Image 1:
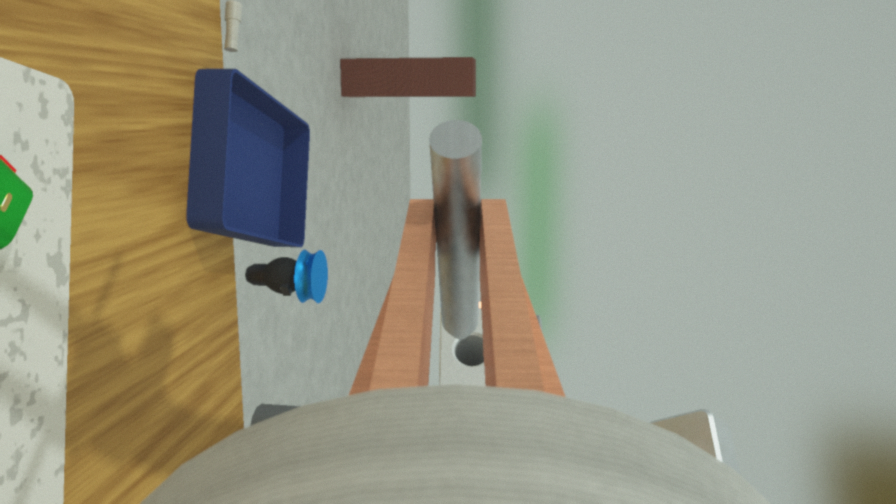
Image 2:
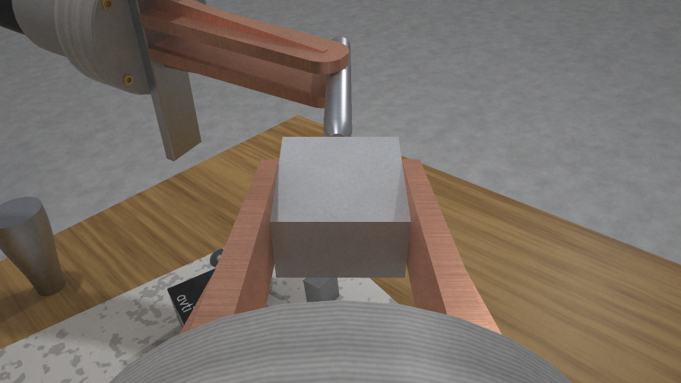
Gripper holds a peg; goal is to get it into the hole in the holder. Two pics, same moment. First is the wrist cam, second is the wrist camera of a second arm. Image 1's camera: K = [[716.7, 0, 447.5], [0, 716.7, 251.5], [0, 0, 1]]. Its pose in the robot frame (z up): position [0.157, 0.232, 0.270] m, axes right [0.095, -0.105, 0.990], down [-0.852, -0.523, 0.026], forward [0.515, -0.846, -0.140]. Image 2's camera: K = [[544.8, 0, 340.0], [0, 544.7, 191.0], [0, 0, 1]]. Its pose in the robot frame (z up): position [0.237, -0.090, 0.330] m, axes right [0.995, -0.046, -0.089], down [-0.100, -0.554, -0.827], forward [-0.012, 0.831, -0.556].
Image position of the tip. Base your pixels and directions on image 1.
(460, 330)

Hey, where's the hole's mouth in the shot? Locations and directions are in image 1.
(471, 349)

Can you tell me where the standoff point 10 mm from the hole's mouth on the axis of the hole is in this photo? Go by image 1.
(472, 332)

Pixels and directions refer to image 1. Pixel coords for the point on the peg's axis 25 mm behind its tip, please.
(459, 279)

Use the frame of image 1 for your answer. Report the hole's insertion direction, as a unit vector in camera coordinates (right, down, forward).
[0.01, 0.56, 0.83]

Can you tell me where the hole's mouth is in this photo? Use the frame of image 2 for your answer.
(348, 163)

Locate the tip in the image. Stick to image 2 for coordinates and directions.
(337, 140)

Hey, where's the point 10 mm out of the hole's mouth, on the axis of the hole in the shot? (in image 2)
(348, 144)

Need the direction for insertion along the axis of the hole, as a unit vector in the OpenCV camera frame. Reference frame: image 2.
[0.00, 0.63, -0.77]

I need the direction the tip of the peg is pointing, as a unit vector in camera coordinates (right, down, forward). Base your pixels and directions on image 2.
[-0.01, 0.62, -0.79]

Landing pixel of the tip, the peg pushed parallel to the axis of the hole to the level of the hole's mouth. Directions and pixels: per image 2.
(337, 172)

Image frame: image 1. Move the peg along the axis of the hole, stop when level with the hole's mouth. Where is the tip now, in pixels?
(460, 359)

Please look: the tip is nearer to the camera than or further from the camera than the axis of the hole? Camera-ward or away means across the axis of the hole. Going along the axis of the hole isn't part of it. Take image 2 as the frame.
further

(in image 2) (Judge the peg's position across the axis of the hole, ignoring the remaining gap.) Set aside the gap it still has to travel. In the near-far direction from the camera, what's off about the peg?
It's too far from the camera.

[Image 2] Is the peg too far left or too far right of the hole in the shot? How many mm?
Left, 3.3 mm

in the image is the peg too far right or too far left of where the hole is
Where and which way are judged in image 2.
too far left

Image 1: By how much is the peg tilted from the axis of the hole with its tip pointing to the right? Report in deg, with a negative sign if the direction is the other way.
+1.1
